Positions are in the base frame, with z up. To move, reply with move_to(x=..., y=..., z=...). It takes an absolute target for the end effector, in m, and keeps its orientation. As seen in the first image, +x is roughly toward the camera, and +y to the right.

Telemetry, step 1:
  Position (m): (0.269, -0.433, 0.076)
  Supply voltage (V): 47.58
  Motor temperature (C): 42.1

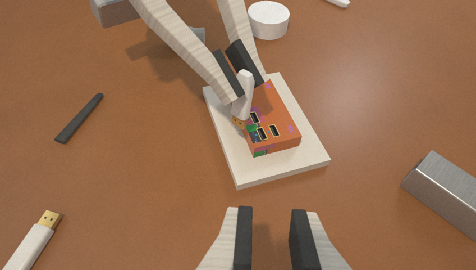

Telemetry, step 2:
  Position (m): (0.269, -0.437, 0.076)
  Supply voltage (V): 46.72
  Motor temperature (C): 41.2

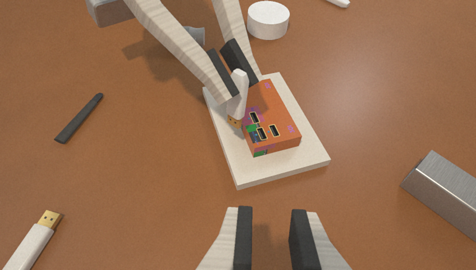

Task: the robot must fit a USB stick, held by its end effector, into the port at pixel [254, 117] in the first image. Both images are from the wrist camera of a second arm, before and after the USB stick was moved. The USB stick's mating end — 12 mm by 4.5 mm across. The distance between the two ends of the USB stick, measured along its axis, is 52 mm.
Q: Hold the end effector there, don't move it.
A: move_to(x=0.269, y=-0.437, z=0.076)
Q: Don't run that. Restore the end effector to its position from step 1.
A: move_to(x=0.269, y=-0.433, z=0.076)
